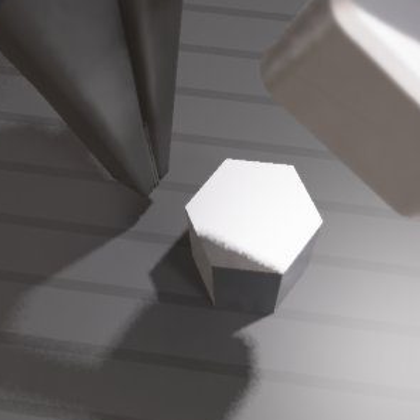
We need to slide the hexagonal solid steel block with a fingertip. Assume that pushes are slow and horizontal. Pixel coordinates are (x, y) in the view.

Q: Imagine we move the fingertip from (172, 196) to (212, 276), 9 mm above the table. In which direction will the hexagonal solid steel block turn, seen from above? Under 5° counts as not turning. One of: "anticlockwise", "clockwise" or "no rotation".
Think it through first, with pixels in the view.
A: In the view, it goes mostly down.
The center of mass is at (251, 240). Projected to the push's height, it's at (250, 252).
The push's line passes left of the center of mass.
Pushing down, left of the center of mass, turns it counterclockwise.
Answer: anticlockwise
